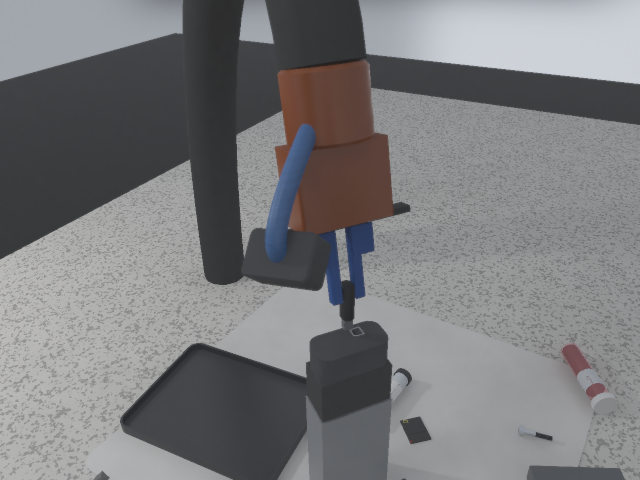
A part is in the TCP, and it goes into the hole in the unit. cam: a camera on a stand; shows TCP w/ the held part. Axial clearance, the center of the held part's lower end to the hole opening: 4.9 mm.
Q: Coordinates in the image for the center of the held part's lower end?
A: (346, 327)
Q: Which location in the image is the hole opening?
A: (356, 331)
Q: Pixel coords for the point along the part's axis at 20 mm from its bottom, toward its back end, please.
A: (346, 309)
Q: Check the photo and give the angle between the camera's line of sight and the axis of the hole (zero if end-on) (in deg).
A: 50
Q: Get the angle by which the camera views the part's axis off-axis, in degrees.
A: 50
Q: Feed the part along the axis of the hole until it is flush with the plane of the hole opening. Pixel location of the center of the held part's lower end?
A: (346, 332)
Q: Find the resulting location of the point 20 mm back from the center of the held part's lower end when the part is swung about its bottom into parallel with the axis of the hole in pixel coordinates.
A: (346, 309)
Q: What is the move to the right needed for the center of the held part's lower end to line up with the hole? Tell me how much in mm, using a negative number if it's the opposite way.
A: 8
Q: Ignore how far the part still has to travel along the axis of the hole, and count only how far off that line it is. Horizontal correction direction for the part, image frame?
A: right
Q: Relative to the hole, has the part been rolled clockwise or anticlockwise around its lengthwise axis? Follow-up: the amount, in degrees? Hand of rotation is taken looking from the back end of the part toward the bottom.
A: Hard to tell from this view: somewhere between 26 degrees clockwise and 13 degrees anticlockwise. I'd look again from closer, or from another side.
